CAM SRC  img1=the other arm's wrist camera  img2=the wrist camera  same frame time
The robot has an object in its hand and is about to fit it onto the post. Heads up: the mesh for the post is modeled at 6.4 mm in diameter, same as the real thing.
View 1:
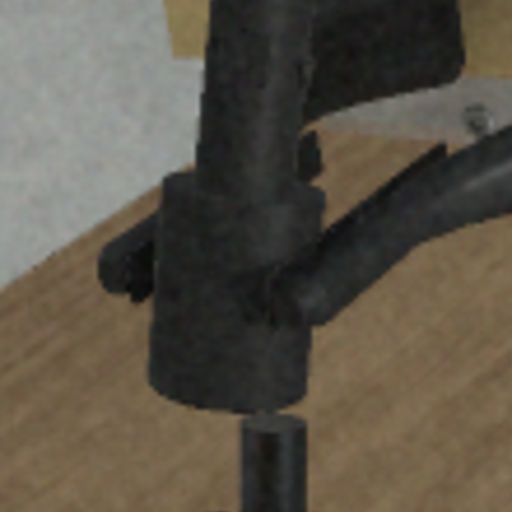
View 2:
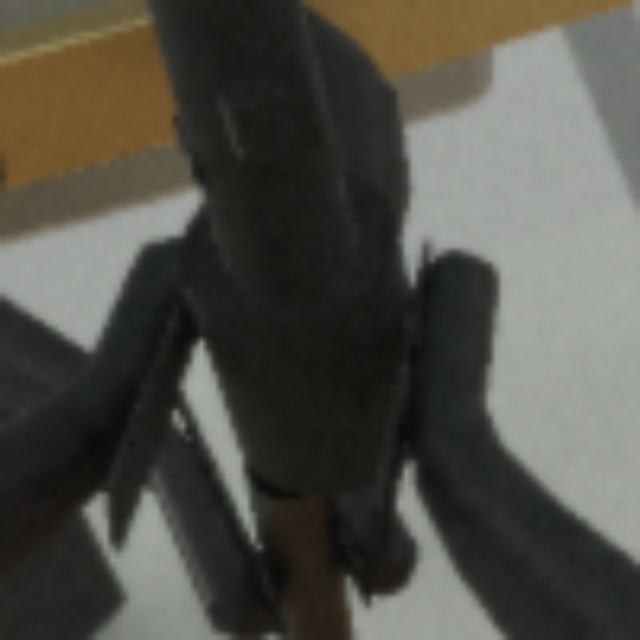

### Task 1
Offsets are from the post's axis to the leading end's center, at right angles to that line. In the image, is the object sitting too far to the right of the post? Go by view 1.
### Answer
No
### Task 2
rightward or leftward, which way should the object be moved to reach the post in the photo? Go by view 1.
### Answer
rightward
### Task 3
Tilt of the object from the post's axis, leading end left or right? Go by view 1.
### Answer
left
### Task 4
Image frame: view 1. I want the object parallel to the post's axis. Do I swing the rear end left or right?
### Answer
left
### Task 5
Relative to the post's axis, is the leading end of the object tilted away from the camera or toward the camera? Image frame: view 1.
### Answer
away
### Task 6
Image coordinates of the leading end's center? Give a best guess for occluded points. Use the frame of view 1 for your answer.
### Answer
[226, 386]
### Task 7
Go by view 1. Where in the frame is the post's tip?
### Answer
[273, 422]
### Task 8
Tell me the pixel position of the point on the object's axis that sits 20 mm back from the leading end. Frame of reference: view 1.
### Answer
[244, 175]
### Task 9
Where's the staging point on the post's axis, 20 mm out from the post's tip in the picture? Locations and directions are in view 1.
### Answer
[276, 210]
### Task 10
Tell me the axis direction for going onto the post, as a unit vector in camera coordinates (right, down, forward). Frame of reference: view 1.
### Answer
[-0.04, 1.00, 0.09]
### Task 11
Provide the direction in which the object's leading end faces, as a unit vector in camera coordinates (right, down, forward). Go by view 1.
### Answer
[-0.12, 0.98, 0.14]
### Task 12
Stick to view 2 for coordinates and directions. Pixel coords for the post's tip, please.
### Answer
[286, 465]
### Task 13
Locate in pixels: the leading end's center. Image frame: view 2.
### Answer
[335, 415]
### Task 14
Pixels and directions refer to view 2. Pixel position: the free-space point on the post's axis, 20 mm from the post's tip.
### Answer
[257, 290]
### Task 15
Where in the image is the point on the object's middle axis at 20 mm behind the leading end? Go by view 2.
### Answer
[284, 232]
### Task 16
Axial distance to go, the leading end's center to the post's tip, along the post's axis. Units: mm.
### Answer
3.3 mm
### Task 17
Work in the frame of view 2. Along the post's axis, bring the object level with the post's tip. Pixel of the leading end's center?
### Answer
[338, 442]
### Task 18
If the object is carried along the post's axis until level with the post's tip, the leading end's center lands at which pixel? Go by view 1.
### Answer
[226, 420]
